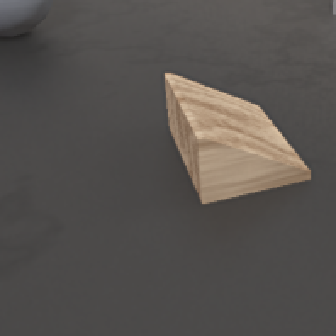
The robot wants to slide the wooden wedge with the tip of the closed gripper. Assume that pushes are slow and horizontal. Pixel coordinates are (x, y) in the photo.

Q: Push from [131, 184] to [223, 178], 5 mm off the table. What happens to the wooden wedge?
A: It slides, and turns counterclockwise by about 30° (seen from above).
